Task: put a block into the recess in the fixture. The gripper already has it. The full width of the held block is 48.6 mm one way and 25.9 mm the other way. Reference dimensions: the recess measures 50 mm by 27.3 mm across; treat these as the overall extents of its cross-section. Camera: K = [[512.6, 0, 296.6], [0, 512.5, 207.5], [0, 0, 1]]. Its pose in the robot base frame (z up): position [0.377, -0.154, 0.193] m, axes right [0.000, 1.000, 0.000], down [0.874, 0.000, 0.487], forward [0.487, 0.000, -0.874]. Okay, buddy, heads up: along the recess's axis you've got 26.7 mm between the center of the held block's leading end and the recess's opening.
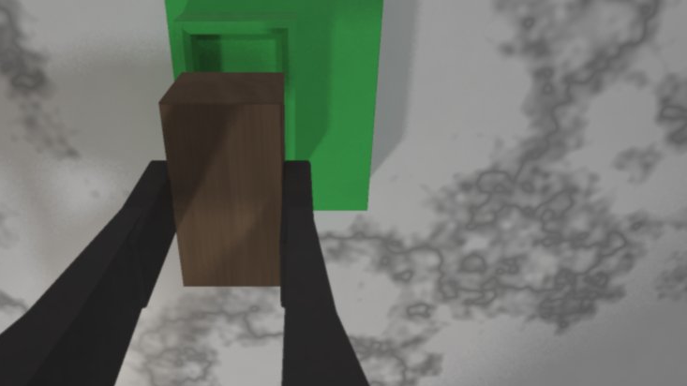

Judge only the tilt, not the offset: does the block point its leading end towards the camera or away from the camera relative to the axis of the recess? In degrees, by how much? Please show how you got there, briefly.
If it were straight, the block would be seen about 25° from end-on
It's seen about 25° from end-on
Its rear end leans 25 - 25 = 0°
So: 0°
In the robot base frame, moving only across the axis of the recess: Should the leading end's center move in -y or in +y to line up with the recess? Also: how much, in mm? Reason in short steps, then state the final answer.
Move right ≈ -2.9 mm, along [0.30, 0.96, 0.00]
Move away from the camera ≈ -2.4 mm, along [0.96, -0.30, 0.00]
y: -2.9 × 0.96 + -2.4 × -0.3 = -2.1 mm
So: -y, 2.1 mm
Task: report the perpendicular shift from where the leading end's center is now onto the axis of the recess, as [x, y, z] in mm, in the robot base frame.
[-3.2, -2.0, 0.0]
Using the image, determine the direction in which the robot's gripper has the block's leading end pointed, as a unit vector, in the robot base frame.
[0.00, 0.00, -1.00]
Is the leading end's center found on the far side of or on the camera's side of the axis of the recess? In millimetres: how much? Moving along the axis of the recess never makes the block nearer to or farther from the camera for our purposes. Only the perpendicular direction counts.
far side, 2.4 mm
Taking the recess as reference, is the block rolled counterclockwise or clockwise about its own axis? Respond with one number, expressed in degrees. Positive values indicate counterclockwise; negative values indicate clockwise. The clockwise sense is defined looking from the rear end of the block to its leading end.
0
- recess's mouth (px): (239, 116)
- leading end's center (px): (238, 159)
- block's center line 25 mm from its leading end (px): (227, 203)
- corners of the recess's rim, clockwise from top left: (188, 35), (281, 35), (283, 186), (203, 186)
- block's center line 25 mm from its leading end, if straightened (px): (227, 203)
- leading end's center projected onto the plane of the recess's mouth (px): (246, 126)
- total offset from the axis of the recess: 3.8 mm
